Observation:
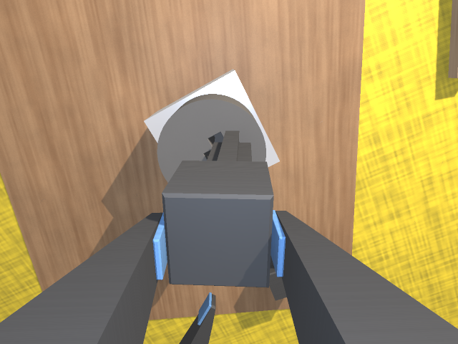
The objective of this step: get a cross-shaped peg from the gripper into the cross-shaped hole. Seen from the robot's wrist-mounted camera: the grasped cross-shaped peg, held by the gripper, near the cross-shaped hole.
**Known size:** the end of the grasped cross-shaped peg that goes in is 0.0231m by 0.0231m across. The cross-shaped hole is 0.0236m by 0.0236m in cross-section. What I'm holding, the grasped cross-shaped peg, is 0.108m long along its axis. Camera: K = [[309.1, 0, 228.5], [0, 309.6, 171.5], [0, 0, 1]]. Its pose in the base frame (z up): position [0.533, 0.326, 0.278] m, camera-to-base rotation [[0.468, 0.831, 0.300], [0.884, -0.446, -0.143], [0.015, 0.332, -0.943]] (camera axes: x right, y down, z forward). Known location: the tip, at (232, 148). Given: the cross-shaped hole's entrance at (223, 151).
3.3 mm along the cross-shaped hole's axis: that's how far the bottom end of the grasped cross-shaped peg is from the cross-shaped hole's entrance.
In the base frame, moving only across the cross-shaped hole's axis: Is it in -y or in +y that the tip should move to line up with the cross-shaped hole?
-y
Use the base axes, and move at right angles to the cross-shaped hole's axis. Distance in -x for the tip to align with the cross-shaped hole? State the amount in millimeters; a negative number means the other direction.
+0.5
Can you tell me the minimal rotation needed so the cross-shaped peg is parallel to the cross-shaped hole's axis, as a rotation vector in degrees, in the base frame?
[-4, 1, 0]
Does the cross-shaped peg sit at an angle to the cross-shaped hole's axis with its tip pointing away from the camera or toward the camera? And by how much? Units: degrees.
0 degrees
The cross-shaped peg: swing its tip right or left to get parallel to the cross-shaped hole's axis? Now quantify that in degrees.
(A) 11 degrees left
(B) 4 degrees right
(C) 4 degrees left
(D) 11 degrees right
C
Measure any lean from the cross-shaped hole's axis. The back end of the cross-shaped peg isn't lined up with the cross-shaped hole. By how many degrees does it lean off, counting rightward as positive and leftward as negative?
-4°
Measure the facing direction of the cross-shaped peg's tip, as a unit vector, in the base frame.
[0.03, 0.06, -1.00]
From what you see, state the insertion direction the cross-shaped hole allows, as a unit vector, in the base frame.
[0.00, 0.00, -1.00]
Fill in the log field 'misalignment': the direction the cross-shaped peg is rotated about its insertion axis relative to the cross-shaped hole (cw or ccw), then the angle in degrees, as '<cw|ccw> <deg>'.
cw 28
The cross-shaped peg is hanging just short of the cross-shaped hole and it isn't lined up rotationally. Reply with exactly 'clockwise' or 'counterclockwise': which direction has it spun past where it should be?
clockwise
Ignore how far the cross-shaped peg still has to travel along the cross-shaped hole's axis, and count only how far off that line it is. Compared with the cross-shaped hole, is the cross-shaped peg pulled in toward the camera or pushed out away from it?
Pulled in
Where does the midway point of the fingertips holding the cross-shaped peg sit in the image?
(219, 228)
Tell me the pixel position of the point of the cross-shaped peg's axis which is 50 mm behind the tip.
(228, 176)
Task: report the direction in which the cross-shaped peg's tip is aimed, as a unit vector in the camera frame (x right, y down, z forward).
[0.05, -0.34, 0.94]
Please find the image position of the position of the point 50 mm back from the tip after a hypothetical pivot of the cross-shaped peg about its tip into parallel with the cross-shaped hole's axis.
(235, 176)
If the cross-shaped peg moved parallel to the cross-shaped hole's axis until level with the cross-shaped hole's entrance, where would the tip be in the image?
(232, 147)
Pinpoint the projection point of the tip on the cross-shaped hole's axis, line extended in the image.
(223, 152)
